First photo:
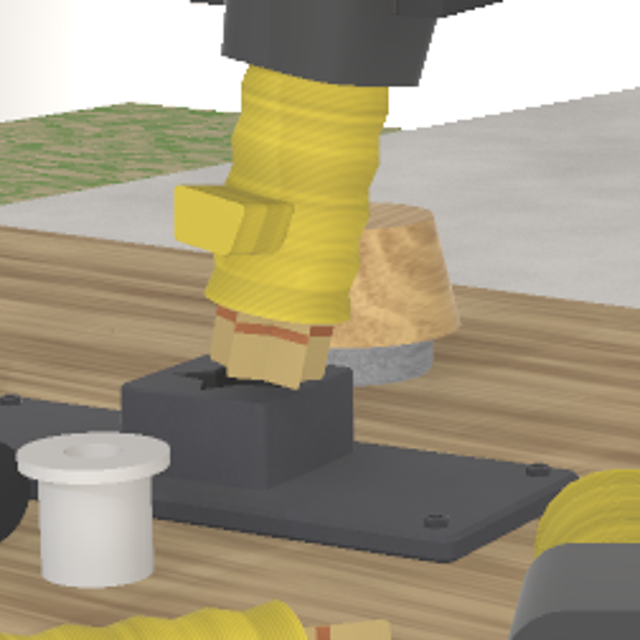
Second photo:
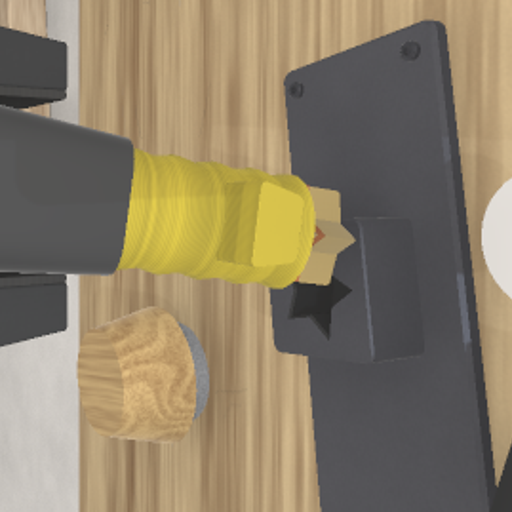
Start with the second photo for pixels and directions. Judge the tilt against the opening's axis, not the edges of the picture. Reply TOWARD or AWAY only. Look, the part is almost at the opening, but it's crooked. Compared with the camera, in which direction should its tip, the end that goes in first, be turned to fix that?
AWAY
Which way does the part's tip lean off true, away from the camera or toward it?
Toward
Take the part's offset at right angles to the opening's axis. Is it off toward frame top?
Yes
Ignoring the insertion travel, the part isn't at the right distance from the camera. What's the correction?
Move it farther from the camera.
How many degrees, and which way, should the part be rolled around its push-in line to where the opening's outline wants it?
7° counterclockwise.
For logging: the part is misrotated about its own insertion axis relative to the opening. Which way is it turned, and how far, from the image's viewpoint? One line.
clockwise 7 degrees
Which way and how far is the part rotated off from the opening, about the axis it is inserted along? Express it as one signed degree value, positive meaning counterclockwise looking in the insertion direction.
-7°
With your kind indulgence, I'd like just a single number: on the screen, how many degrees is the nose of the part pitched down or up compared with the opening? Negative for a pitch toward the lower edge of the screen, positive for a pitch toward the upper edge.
-10°
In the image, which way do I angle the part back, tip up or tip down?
Tip up
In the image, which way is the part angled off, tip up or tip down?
Tip down
